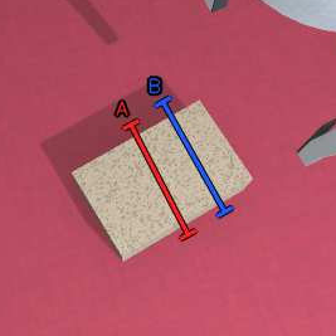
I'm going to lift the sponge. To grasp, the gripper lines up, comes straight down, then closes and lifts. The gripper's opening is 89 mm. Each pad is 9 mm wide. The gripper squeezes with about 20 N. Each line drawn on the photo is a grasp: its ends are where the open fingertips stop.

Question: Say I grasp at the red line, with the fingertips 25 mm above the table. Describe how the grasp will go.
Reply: It's held firmly, and lifts cleanly.
